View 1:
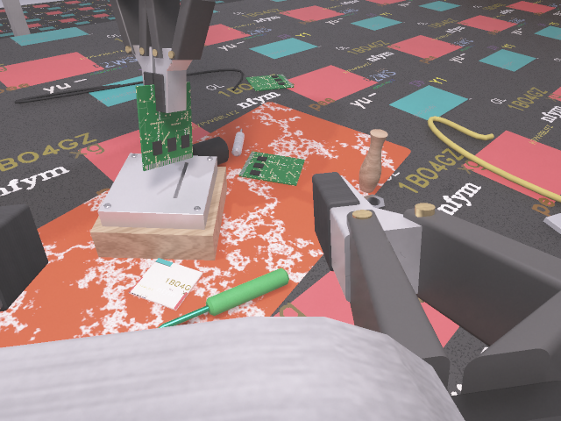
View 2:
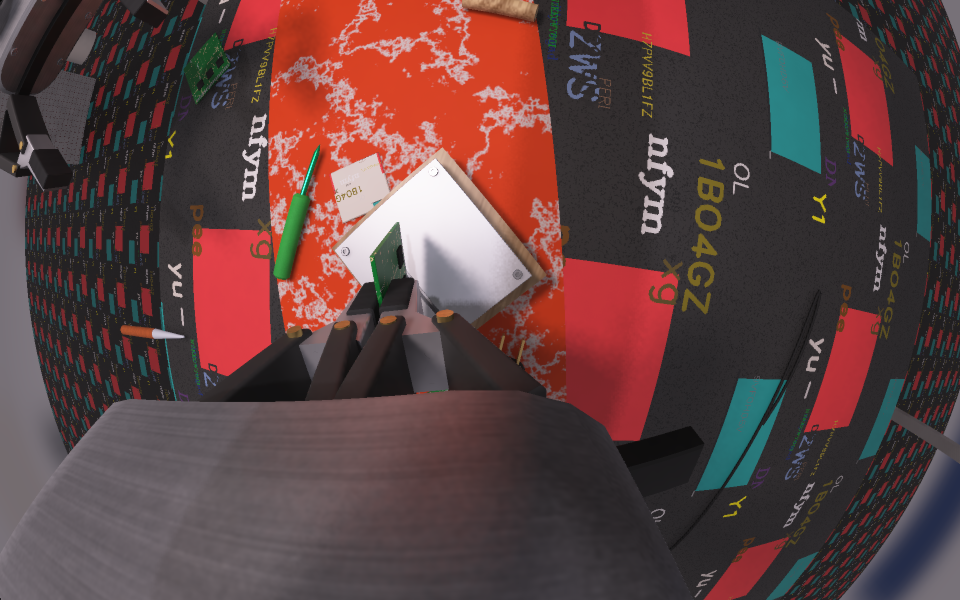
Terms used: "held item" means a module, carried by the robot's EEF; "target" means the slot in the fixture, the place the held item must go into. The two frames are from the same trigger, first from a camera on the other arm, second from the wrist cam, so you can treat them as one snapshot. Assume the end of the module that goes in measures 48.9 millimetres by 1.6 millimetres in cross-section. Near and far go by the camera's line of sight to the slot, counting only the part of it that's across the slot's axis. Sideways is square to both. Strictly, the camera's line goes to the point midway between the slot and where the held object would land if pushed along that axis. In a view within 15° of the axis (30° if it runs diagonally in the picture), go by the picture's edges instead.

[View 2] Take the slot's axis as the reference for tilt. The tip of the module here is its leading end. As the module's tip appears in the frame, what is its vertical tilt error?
Tip tilted up
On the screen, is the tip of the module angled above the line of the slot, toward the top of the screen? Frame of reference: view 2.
Yes
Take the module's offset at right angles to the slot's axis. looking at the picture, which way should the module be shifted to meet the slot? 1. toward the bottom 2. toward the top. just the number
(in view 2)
1
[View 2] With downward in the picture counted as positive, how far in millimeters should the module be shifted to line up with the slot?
+7 mm
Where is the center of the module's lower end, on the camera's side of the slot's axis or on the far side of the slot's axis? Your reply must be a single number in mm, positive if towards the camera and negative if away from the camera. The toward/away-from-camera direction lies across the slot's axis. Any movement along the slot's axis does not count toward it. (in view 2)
4
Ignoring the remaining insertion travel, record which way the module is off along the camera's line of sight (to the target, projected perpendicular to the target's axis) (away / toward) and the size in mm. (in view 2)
Toward, 4 mm
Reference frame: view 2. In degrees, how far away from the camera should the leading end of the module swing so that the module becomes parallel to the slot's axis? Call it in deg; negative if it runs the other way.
-4
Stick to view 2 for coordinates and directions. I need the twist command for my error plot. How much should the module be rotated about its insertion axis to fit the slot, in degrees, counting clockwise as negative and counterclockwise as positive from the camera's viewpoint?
34°
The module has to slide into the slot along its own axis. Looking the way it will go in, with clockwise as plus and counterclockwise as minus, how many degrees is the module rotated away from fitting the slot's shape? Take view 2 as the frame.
+34°
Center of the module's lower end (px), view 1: (169, 163)
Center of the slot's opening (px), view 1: (181, 179)
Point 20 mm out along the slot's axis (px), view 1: (178, 158)
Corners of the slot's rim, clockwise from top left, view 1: (185, 162), (188, 162), (176, 198), (173, 197)
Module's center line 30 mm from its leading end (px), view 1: (167, 125)
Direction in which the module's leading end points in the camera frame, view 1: [-0.06, 0.91, 0.41]
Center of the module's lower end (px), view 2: (405, 271)
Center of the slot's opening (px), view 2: (412, 282)
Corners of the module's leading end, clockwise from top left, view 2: (396, 223), (399, 222), (413, 315), (410, 316)
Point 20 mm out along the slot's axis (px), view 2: (401, 288)
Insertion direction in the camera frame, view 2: [0.05, -0.18, 0.98]
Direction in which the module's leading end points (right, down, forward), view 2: [-0.10, -0.39, 0.92]
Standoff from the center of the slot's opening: 18 mm
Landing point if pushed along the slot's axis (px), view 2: (414, 267)
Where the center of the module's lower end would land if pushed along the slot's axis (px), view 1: (172, 182)
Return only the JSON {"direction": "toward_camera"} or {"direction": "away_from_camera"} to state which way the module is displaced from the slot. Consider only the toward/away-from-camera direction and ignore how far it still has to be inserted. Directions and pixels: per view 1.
{"direction": "toward_camera"}
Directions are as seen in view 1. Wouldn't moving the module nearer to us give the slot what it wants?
No
